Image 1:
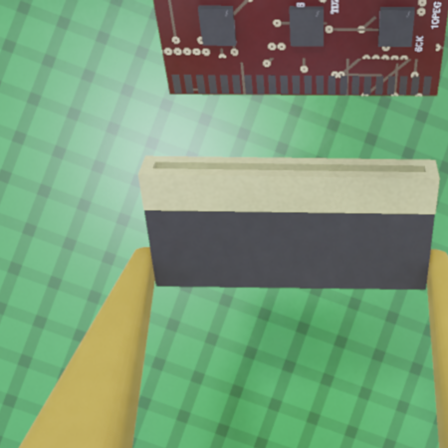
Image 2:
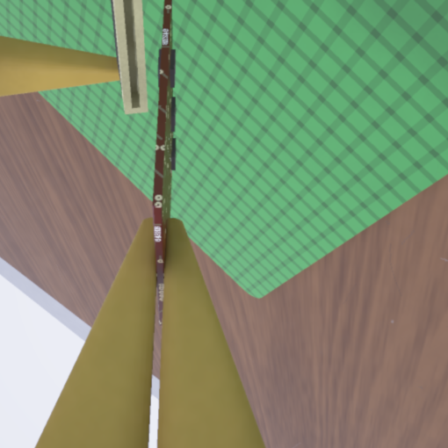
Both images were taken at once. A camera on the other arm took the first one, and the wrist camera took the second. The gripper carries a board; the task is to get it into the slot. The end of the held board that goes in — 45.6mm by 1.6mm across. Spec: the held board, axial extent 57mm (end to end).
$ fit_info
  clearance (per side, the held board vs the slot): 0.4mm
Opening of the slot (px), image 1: (289, 167)
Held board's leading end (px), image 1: (303, 93)
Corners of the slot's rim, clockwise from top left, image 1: (155, 161), (424, 165), (426, 172), (152, 168)
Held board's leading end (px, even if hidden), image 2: (169, 72)
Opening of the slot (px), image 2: (131, 40)
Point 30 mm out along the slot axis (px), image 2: (146, 132)
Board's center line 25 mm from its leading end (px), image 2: (165, 151)
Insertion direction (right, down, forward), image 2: [-0.18, -0.84, 0.51]
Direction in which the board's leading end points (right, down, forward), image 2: [0.00, -0.85, 0.53]
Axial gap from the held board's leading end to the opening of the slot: 9.7 mm
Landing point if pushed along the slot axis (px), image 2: (163, 45)
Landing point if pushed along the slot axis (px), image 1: (304, 144)

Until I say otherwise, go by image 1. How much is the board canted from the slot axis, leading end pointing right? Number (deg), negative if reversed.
1.0

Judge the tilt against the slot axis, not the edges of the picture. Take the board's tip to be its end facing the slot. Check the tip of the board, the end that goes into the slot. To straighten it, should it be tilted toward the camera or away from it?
Toward the camera

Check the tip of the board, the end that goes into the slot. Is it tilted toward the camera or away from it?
Away from it

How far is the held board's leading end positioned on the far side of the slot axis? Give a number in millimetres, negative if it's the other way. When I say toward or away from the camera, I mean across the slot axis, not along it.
8.0

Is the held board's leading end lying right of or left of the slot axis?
Right

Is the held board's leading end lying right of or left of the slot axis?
Right

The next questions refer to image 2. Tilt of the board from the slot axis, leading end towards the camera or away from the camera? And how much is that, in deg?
Away, 1.7°

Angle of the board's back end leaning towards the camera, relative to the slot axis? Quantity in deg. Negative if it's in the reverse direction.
1.7
